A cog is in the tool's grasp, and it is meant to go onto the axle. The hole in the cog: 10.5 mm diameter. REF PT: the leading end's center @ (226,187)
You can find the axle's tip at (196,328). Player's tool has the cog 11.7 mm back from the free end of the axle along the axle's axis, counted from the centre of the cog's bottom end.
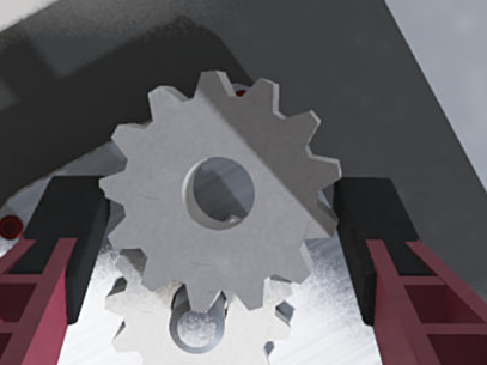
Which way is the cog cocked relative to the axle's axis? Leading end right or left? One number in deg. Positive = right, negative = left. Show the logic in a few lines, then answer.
Leading end at (226,187)
10 mm back along its center line: (217,194)
If it were straight, that would be at (227,191)
The difference has a component of 10.2 px left
At about 7.12 px/mm, that's 10.2 / 7.12 = 1.4 mm
Its back end leans asin(1.4 / 10) = 8° that way, so its leading end points right
So: 8
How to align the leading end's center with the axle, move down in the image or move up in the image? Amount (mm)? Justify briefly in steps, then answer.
Leading end at (226,187), axle at (196,328)
Gap along the axis ≈ 11.7 mm
Pushed straight on, it lands at (226,183)
Its miss has a component of 144.4 px up in the image
Scale that way ≈ 6.11 px/mm
Offset = 144.4 / 6.11 = 23.6 mm
So: Down, 23.6 mm
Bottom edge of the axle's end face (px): (196,347)
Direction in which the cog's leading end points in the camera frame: [0.12, -0.06, 0.99]
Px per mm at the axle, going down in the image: 6.1
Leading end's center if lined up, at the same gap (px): (194,343)
